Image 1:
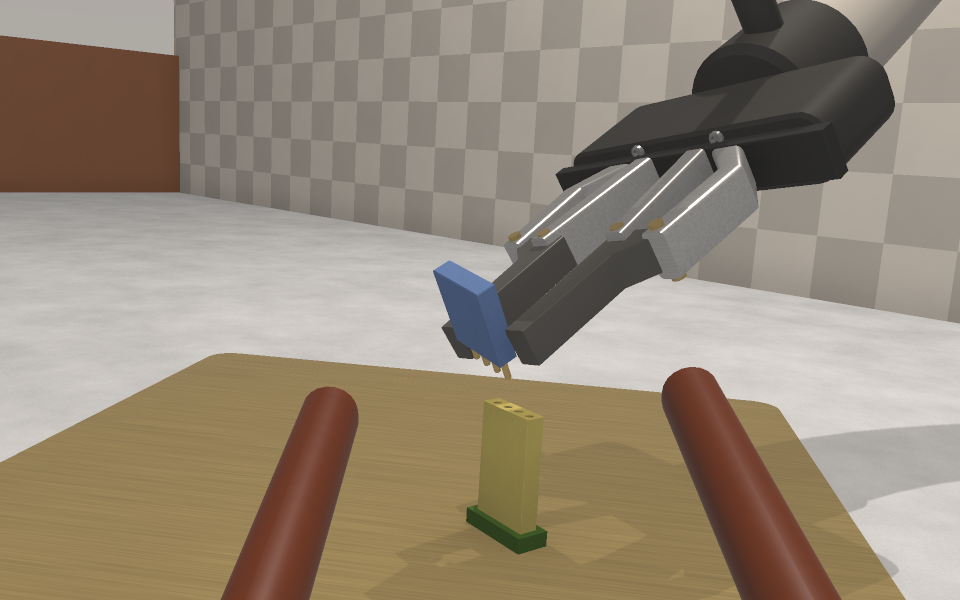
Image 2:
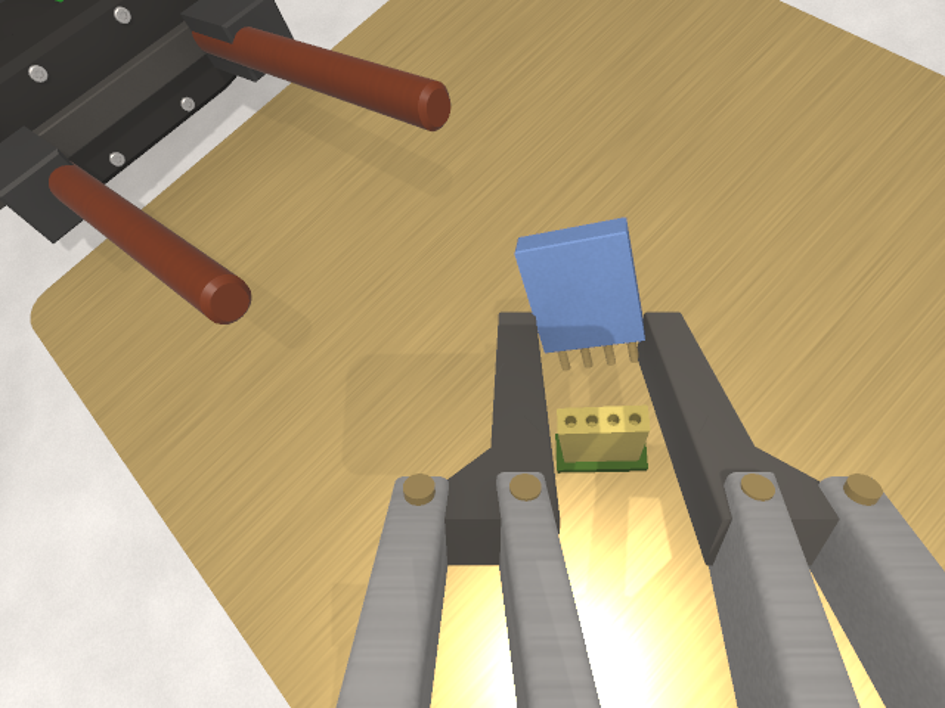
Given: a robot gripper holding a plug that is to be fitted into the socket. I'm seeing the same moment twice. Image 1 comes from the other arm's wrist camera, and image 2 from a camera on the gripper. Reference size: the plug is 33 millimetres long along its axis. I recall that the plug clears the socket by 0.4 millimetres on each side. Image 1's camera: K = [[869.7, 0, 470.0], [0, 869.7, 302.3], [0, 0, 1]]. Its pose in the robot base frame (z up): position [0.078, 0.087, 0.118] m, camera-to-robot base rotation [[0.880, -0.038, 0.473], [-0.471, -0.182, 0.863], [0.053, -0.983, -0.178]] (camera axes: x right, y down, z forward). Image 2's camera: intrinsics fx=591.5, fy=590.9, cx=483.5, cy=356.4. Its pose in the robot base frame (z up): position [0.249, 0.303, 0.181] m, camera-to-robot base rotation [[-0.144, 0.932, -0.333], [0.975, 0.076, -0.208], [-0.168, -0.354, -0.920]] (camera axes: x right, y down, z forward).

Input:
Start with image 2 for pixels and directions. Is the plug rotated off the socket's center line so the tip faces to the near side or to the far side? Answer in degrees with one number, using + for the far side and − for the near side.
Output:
-29

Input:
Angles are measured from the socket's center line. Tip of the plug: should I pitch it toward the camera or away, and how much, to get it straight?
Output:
Away, 29°

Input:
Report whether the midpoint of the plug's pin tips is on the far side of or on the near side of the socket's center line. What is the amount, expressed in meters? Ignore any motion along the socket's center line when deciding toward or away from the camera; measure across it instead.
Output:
Far side, 0.0090 m

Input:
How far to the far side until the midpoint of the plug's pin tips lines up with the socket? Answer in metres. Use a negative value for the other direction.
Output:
-0.0090

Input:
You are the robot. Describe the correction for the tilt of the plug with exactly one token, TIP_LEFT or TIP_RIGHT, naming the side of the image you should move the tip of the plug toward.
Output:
TIP_LEFT

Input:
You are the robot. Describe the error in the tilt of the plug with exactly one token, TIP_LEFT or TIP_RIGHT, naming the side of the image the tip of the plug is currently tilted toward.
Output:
TIP_RIGHT

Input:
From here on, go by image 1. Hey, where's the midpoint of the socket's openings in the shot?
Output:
(513, 408)

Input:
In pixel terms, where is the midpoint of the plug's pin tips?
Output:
(492, 367)

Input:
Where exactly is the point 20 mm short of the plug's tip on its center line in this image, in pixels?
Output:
(474, 314)

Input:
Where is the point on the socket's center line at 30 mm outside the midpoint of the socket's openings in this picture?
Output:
(519, 311)

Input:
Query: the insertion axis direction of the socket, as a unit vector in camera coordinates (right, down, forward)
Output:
[-0.05, 0.98, 0.18]

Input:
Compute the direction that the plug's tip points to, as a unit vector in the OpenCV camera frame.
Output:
[0.26, 0.79, 0.56]

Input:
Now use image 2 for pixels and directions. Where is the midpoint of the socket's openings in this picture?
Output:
(602, 419)

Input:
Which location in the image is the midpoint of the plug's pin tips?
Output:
(600, 364)

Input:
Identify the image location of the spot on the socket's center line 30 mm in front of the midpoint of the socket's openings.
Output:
(605, 379)

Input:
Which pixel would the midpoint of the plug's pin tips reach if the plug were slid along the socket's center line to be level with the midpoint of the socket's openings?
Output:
(599, 383)

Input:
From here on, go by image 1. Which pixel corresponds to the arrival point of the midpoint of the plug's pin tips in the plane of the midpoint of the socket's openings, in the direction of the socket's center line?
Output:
(489, 413)
